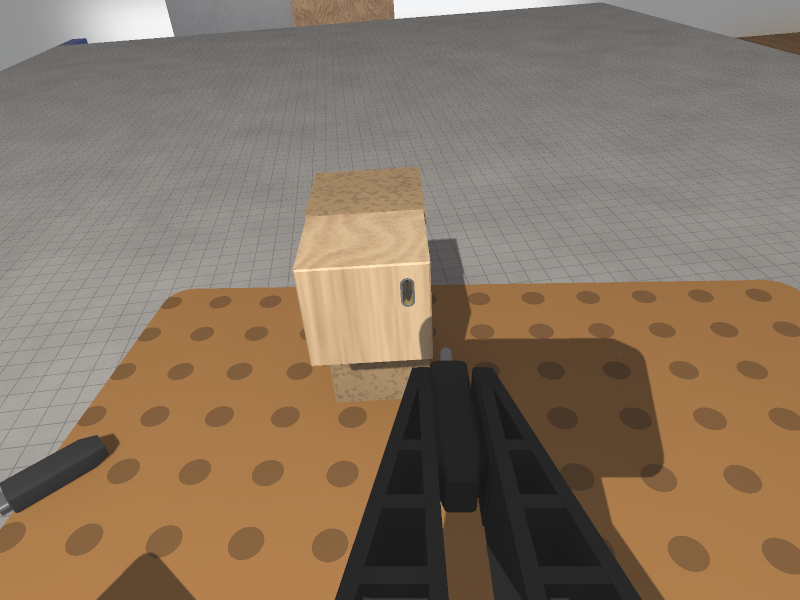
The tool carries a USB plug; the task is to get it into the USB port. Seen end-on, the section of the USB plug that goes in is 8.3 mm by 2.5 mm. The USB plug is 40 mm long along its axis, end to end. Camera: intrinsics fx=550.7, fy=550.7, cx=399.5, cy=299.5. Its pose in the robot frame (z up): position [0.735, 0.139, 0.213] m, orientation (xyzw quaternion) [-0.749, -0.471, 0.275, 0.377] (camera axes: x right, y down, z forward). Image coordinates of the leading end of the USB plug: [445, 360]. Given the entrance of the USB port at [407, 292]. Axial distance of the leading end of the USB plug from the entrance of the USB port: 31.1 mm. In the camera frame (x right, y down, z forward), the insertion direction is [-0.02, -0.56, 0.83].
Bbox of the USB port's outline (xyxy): [402, 280, 413, 304]
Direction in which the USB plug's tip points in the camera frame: [0.00, -0.51, 0.86]
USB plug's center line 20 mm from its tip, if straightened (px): [453, 423]
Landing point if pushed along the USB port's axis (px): [435, 290]

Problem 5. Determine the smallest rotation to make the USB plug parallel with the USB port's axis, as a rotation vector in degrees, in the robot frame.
[2, 4, 1]

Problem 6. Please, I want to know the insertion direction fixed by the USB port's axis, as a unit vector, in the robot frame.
[-0.92, 0.38, 0.00]

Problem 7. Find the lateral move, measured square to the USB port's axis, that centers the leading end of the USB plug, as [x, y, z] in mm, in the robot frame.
[-3.1, -7.4, -0.3]

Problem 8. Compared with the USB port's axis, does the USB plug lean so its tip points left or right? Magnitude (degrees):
1.0° right

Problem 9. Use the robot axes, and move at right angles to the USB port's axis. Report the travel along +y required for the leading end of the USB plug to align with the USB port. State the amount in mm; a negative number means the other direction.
-7

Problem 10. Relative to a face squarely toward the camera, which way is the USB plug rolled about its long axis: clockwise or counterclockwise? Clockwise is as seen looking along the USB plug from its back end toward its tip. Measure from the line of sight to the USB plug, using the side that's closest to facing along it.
Clockwise

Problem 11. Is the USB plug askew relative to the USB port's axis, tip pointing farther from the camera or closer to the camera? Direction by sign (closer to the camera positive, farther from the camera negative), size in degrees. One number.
-4.1

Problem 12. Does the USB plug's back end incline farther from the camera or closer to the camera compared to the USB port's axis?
Closer
